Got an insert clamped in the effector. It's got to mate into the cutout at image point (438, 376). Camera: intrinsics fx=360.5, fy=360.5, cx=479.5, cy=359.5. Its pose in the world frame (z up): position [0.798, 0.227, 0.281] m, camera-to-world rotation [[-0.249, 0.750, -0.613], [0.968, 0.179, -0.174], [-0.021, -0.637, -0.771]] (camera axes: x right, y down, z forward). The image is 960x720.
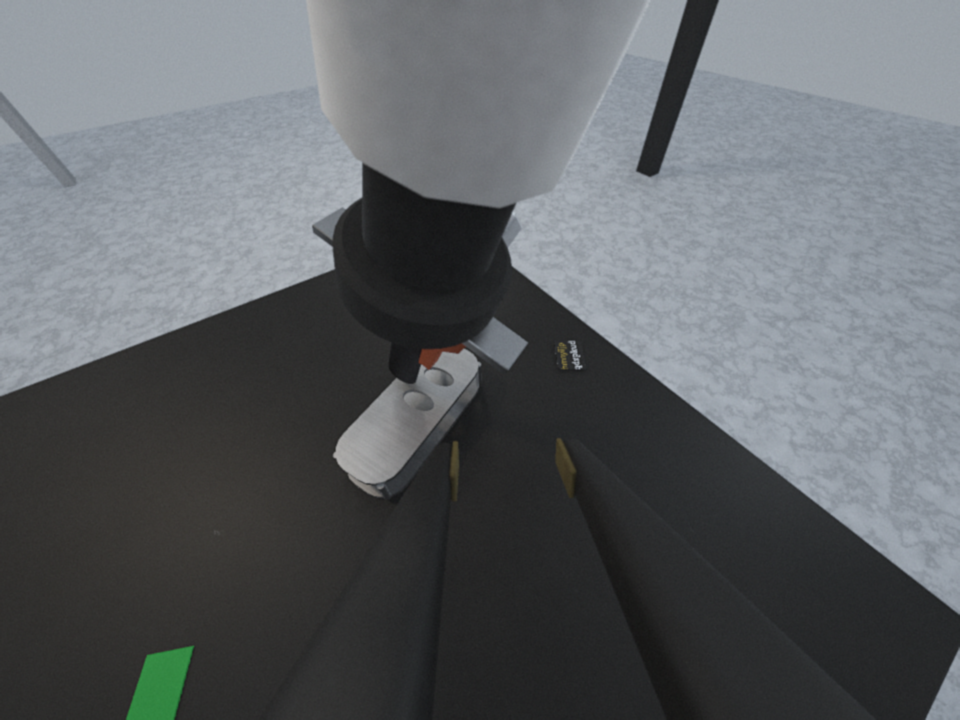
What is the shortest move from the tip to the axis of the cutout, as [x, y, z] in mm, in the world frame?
[-8.6, 24.5, 0.0]
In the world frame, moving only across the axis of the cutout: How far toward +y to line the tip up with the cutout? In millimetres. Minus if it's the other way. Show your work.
Move to the right ≈ 25.5 mm, along [-0.51, 0.86, 0.00]
Move further from the camera ≈ -5.2 mm, along [-0.86, -0.51, 0.00]
y: 25.5 × 0.86 + -5.2 × -0.51 = 24.6 mm
Answer: +24.6
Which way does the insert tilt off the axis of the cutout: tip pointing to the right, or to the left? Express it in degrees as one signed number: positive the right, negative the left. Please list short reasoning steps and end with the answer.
Tip at (402, 372)
30 mm back along its center line: (406, 353)
If it were straight, that would be at (394, 345)
The difference has a component of 10.2 px to the right
At about 1.52 px/mm, that's 10.2 / 1.52 = 6.7 mm
Its top leans asin(6.7 / 30) = 13° that way, so its tip points to the left
Answer: -13
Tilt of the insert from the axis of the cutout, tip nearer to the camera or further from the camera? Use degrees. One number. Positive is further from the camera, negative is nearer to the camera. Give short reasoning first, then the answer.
Tip at (402, 372)
30 mm back along its center line: (406, 353)
If it were straight, that would be at (394, 345)
The difference has a component of 8.6 px nearer to the camera
At about 1.09 px/mm, that's 8.6 / 1.09 = 7.9 mm
Its top leans asin(7.9 / 30) = 15° that way, so its tip points further from the camera
Answer: +15
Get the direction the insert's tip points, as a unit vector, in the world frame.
[-0.11, -0.33, -0.94]
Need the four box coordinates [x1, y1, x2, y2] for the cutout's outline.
[424, 367, 453, 386]
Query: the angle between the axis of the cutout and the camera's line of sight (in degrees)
38°
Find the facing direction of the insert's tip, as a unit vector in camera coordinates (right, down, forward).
[-0.27, 0.46, 0.85]
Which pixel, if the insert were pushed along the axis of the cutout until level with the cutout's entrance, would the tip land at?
(404, 379)
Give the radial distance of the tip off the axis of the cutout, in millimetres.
26.0 mm
